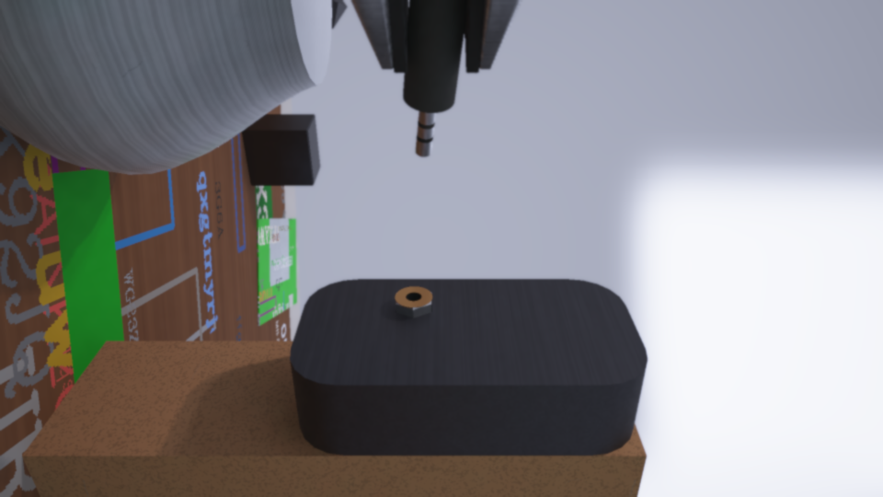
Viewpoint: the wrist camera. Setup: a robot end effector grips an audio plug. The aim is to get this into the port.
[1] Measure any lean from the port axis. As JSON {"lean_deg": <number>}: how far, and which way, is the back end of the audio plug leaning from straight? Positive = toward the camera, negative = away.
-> {"lean_deg": 17.4}
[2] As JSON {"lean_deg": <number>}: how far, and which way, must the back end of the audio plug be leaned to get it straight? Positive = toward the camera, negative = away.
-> {"lean_deg": -17.4}
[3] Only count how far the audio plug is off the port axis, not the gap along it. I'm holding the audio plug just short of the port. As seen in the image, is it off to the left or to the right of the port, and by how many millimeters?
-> To the right, 3 mm
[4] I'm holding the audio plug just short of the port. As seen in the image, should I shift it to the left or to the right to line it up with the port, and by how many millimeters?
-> To the left, 3 mm
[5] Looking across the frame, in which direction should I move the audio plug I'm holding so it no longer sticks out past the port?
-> To the left.
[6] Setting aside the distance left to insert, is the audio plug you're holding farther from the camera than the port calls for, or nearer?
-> Farther
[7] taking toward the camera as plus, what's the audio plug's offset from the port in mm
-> -2 mm
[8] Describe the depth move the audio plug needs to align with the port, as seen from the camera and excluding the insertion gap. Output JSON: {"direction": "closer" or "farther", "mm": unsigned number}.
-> {"direction": "closer", "mm": 2}
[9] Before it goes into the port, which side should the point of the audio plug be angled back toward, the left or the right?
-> It should be angled back toward the right.
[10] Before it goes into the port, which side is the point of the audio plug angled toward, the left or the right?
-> It's angled toward the left.
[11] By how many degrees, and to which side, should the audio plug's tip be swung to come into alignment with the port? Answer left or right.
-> 5.1 degrees, right
